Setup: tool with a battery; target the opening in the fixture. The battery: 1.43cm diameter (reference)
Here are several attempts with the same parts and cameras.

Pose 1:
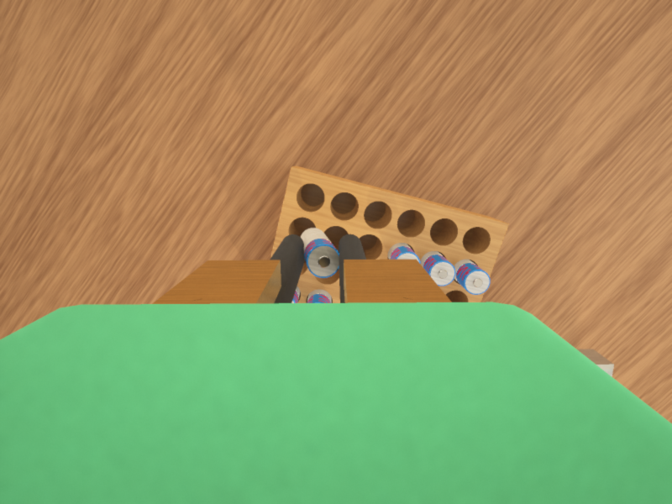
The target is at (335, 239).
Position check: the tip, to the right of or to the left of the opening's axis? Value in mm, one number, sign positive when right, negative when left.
-12

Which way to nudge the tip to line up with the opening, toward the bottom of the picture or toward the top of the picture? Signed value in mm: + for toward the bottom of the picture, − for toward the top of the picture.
3

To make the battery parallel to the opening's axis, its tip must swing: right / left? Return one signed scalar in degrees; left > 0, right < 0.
-8

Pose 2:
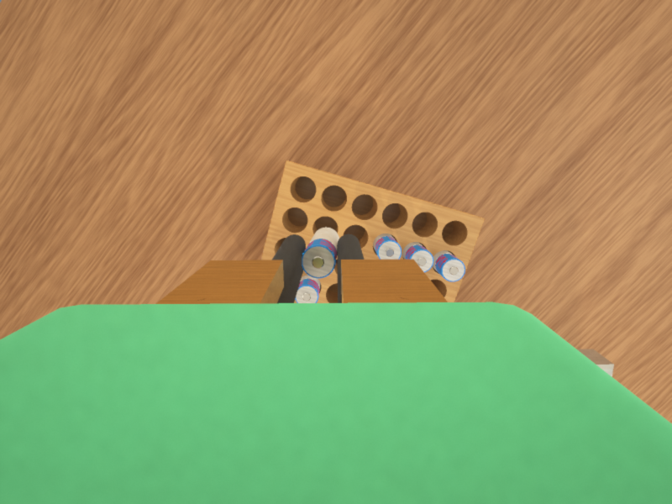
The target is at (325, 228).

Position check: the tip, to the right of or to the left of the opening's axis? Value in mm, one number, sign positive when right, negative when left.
1

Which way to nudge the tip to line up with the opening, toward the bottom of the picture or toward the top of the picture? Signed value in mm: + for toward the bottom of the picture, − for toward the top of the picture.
-1

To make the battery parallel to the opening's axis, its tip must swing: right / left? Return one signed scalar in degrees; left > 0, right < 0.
2

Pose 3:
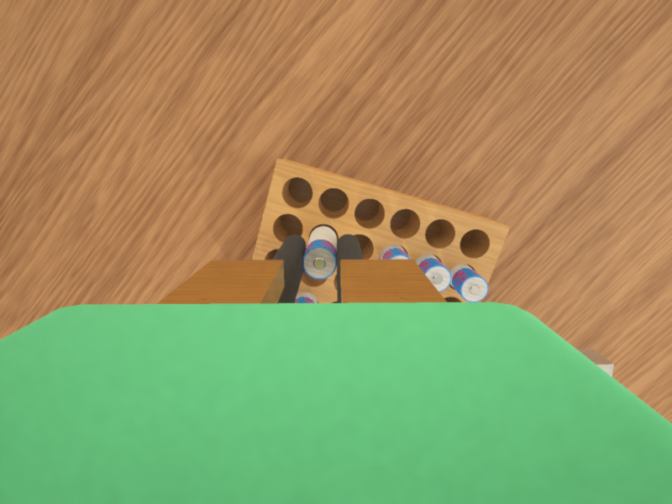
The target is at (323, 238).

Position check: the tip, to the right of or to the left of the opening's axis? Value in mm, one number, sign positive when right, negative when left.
0

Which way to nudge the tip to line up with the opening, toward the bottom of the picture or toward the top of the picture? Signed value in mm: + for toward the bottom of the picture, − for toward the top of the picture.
0

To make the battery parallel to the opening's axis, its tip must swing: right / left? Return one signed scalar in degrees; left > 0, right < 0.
0

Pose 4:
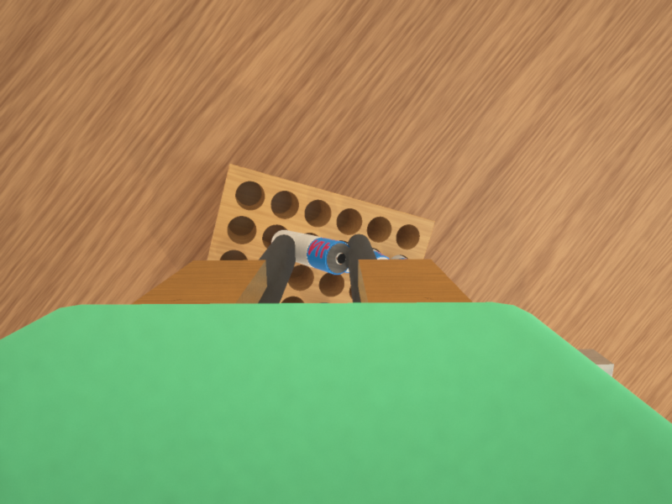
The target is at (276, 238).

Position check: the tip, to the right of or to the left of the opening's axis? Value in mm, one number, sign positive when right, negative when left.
1

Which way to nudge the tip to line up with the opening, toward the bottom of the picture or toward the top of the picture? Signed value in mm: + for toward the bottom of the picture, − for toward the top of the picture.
1

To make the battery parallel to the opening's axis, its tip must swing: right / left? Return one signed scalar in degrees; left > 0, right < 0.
-22
